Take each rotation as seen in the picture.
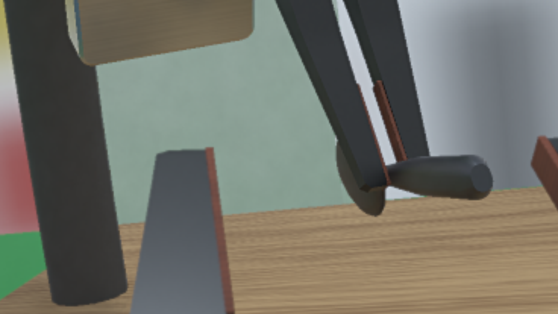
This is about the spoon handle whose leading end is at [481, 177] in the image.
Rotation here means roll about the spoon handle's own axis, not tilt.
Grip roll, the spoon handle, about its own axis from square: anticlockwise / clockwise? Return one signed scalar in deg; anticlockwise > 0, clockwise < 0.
10
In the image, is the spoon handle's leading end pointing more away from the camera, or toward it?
Toward
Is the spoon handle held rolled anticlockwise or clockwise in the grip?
Anticlockwise
